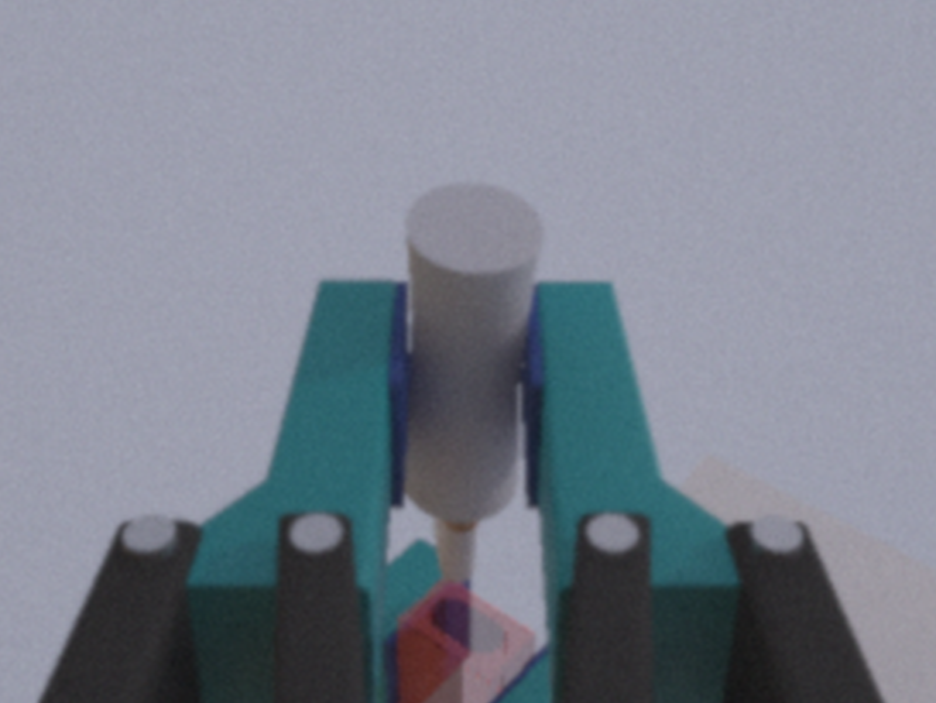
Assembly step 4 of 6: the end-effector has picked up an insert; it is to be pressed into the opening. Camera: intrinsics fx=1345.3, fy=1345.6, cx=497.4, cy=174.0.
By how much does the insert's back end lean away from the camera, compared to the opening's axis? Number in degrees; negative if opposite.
-4

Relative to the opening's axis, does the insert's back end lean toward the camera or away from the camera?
toward

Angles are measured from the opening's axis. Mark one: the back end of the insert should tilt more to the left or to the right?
left

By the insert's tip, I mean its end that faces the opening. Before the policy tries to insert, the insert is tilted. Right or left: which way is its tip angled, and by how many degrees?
Left, 2 degrees

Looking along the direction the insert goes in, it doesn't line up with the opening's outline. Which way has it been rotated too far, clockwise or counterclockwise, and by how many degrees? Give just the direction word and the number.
clockwise 41

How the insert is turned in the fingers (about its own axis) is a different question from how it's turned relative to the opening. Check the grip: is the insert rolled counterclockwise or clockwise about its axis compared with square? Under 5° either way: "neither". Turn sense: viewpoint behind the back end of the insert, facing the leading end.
counterclockwise

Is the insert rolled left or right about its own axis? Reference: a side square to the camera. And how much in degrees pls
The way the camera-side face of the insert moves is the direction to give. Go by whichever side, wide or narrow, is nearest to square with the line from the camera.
right, 12°
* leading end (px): (454, 551)
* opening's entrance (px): (466, 625)
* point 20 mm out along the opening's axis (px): (467, 522)
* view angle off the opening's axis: 41°
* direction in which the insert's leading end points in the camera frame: [-0.06, 0.82, 0.57]
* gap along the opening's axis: 14.2 mm
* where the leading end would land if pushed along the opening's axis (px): (454, 624)
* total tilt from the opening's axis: 5°
